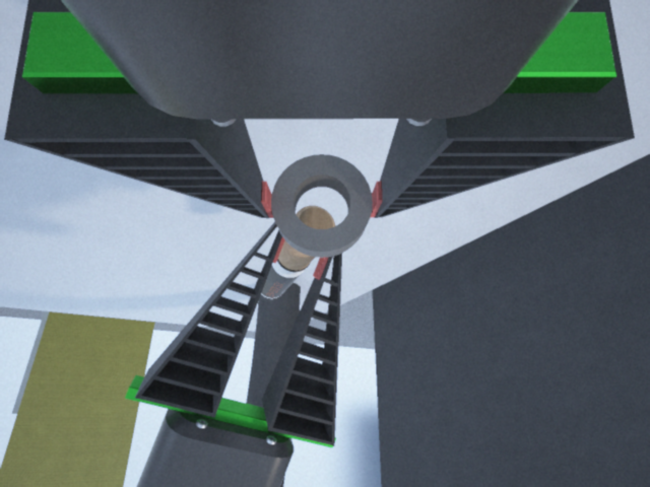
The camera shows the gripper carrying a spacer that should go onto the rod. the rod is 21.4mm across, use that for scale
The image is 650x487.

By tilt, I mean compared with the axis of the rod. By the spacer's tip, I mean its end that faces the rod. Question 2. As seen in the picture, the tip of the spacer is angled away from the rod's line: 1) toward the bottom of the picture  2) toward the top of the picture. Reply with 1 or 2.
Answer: 2
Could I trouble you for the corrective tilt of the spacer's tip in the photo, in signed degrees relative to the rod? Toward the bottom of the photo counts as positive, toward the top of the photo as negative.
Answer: +9°
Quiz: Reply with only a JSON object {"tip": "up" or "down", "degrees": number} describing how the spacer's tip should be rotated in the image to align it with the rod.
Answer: {"tip": "down", "degrees": 9}
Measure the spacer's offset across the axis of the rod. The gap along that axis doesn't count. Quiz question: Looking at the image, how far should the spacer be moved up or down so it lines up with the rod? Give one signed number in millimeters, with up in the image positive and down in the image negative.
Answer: -2.3 mm
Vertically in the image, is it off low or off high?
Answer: High
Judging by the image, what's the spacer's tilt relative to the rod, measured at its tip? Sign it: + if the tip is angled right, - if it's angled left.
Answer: 17°
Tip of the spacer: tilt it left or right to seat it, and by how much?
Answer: Left by 17°
